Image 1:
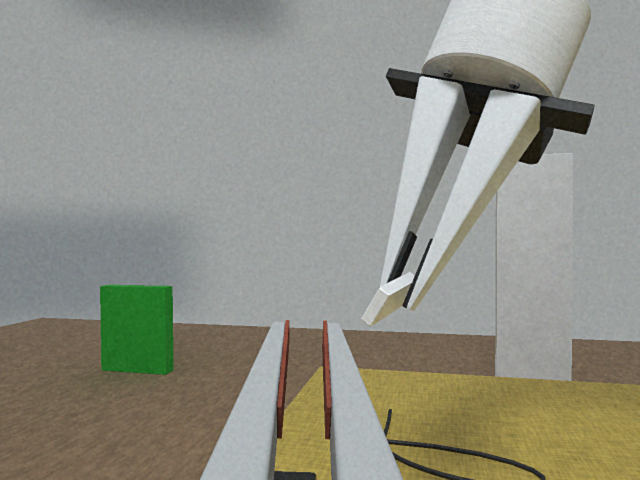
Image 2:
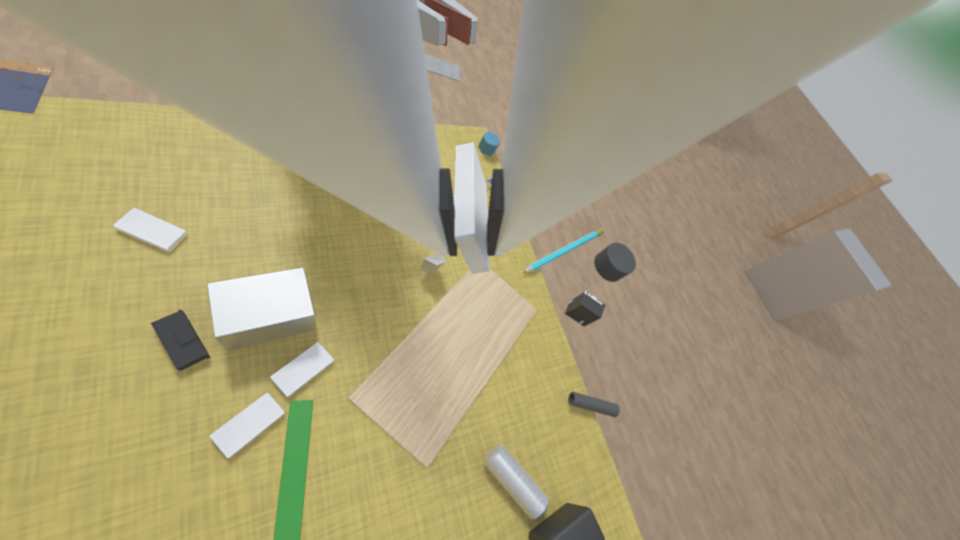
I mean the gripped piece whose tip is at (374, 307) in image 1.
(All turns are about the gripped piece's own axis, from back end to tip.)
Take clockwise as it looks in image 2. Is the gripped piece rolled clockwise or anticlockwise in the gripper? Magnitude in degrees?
14° anticlockwise
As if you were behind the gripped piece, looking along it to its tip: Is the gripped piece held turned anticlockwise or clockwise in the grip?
anticlockwise
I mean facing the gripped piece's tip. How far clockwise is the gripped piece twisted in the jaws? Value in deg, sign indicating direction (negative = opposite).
+14
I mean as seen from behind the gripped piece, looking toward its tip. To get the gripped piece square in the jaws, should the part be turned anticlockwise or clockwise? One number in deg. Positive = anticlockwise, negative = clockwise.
-14
